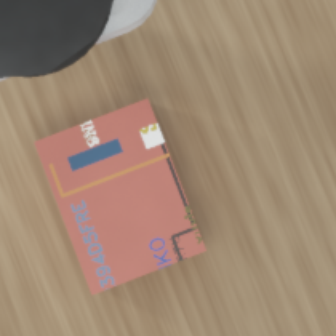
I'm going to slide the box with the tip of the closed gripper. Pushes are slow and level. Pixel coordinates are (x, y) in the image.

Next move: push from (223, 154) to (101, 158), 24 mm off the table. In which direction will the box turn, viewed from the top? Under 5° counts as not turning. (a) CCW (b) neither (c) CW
a
